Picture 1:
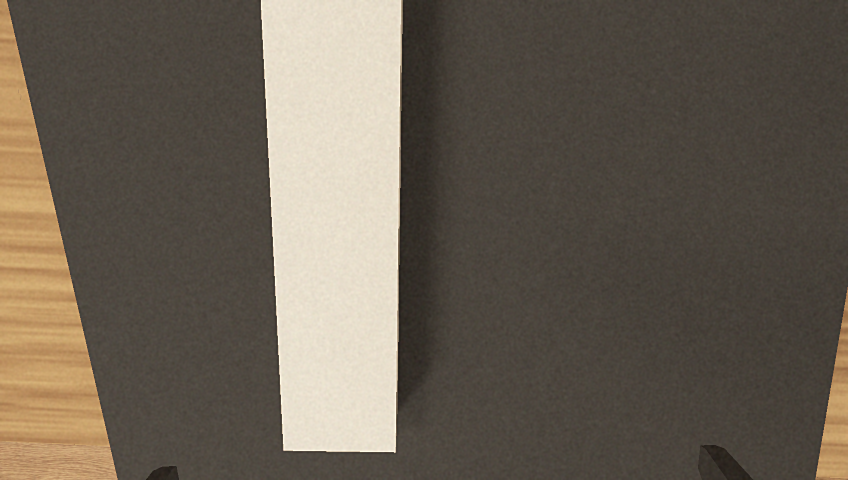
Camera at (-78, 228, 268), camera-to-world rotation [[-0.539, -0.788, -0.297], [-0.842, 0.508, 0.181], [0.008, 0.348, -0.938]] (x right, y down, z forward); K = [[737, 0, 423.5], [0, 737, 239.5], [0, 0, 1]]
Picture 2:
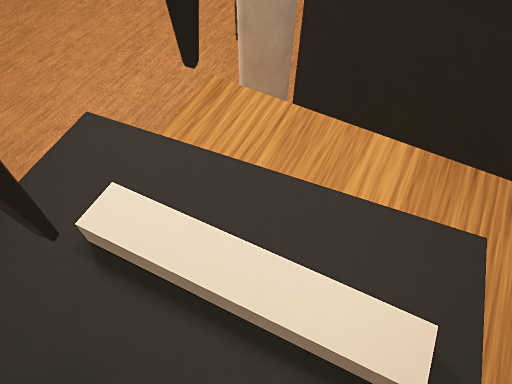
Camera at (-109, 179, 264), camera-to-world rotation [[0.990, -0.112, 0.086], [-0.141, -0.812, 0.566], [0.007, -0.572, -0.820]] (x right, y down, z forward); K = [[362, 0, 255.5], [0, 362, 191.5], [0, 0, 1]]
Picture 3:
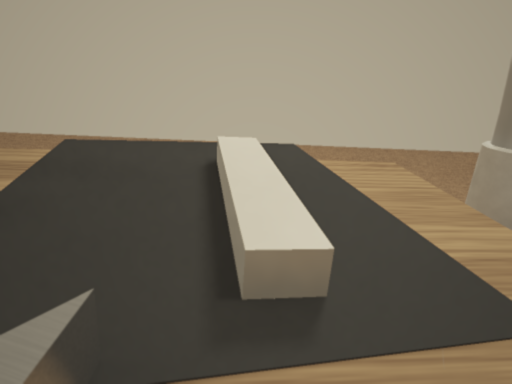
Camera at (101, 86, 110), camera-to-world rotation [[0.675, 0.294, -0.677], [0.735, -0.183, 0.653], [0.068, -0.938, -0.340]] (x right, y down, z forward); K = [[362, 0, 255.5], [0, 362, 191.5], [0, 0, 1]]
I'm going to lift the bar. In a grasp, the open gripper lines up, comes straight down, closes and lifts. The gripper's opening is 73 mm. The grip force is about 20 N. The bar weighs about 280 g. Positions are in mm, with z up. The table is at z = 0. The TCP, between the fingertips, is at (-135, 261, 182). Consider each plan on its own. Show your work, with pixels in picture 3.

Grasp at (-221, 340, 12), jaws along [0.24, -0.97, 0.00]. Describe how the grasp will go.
Open fingertips: (203, 154) and (242, 144)
Their height above the table: 12 mm
Way in: clear.
The fingers overlap it by 15 mm from their tips.
They meet a corner or a slope.
That's too steep for friction to hold.
Answer: It slips out as the fingers close.

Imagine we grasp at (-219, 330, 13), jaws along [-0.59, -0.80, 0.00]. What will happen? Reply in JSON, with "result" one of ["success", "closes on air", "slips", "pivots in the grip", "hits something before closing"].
Open fingertips: (185, 148) and (250, 150)
Their height above the table: 13 mm
Way in: a finger hits the bar at (250, 138).
Answer: {"result": "hits something before closing"}

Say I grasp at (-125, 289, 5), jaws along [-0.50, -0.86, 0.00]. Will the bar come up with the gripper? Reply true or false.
Open fingertips: (203, 186) and (284, 186)
Their height above the table: 5 mm
Way in: clear.
The fingers overlap it by 22 mm from their tips.
Width at the pads: 43 mm
Once gripped, the pads press on it head-on.
Weight: about 280 g
Center of mass: (251, 186), 25 mm horizontally from the middle of where it's gripped
The pads can hold that.
Answer: true
